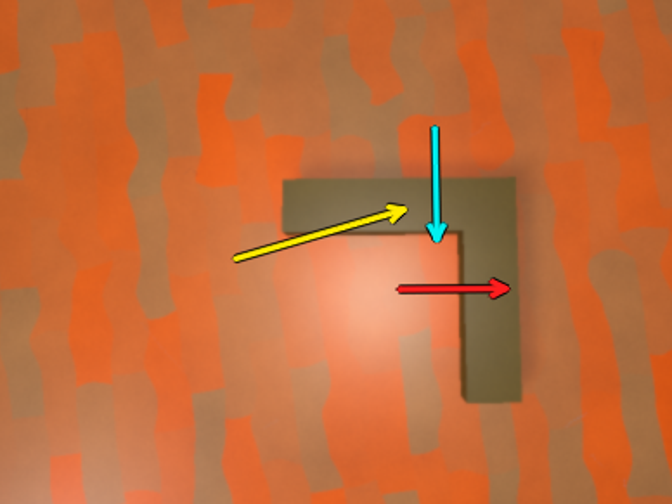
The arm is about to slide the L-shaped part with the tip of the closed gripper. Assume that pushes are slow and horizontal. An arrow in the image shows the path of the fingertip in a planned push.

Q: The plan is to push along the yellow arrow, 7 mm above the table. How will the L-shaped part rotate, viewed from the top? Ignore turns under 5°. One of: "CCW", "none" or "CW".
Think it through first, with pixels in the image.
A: The push goes from [235, 258] to [403, 209].
In the image, it goes mostly right.
The center of mass is at [435, 252].
The push's line passes above the center of mass.
Pushing right, above the center of mass, turns it clockwise.
Answer: CW
